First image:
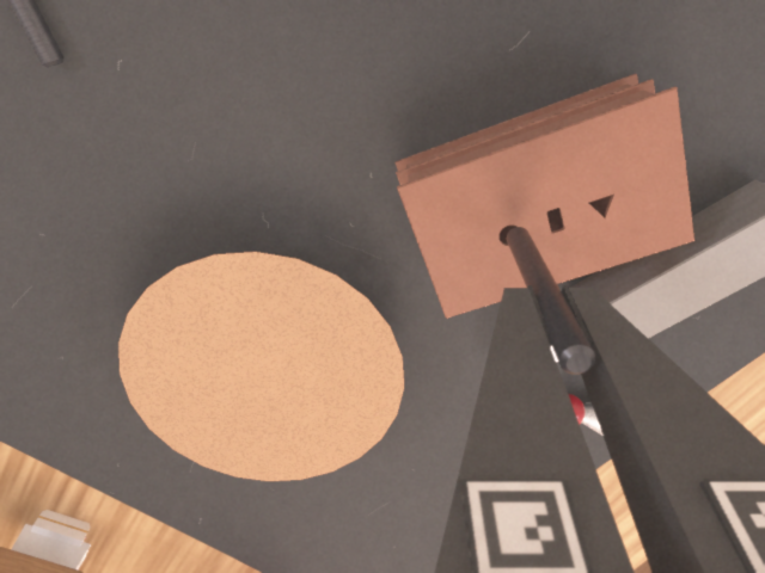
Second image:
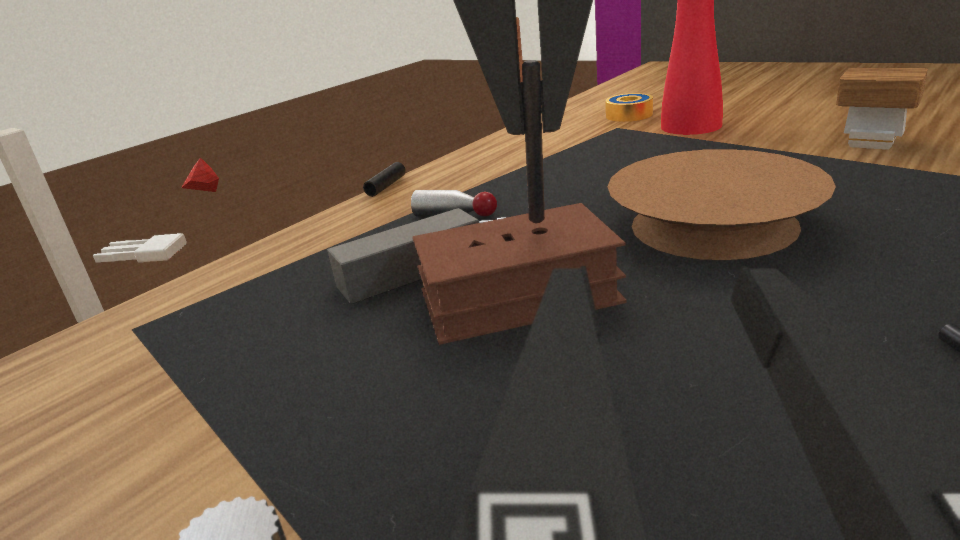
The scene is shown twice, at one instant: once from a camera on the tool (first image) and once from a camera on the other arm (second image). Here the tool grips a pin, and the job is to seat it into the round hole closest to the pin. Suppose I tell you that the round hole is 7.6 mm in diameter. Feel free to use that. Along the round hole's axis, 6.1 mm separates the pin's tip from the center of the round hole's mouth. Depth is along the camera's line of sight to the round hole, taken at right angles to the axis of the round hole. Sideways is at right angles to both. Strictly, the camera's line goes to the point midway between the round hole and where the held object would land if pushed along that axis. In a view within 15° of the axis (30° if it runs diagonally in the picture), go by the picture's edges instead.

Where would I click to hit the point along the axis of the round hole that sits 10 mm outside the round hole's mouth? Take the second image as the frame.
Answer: (538, 210)

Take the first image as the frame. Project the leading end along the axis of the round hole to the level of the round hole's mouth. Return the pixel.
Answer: (513, 229)

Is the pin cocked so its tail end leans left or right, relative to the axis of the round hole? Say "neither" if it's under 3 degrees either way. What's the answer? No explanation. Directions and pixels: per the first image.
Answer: neither

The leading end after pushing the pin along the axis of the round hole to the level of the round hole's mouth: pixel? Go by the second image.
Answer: (537, 233)

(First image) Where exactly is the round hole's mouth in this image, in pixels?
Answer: (510, 235)

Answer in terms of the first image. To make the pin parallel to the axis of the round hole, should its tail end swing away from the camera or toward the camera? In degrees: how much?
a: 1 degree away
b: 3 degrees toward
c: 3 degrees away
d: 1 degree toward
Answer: c

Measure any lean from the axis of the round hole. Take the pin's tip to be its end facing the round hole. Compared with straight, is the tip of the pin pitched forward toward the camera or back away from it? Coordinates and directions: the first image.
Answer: The tip is pitched back away from the camera.

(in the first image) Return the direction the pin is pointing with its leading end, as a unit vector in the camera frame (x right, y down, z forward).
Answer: [0.04, -0.45, 0.89]

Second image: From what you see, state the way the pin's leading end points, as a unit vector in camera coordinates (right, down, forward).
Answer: [0.08, 0.87, 0.48]

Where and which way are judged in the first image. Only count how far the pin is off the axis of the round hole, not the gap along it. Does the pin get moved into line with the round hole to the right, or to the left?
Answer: left

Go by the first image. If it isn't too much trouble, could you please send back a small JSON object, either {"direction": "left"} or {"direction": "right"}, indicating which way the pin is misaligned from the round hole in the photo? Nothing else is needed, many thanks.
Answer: {"direction": "right"}

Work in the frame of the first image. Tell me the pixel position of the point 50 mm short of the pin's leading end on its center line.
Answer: (555, 314)

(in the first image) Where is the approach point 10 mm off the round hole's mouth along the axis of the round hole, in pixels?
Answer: (516, 248)

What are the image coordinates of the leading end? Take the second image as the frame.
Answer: (536, 220)

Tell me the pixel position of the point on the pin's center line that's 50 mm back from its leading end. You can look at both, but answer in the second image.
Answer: (532, 111)

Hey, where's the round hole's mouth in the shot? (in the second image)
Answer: (539, 230)

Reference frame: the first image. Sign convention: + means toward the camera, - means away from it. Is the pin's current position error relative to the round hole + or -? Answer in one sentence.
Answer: The error is +.

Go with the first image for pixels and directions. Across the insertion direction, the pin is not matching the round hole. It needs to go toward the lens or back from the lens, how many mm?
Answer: Back from the lens, 1.6 mm.

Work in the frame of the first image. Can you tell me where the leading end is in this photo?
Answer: (517, 236)

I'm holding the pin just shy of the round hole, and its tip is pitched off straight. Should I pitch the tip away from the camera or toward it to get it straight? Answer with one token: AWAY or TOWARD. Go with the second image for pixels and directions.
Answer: TOWARD

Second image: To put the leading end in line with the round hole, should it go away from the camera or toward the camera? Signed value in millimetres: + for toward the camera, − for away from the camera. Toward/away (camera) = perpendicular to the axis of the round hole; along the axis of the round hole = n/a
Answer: -2.3
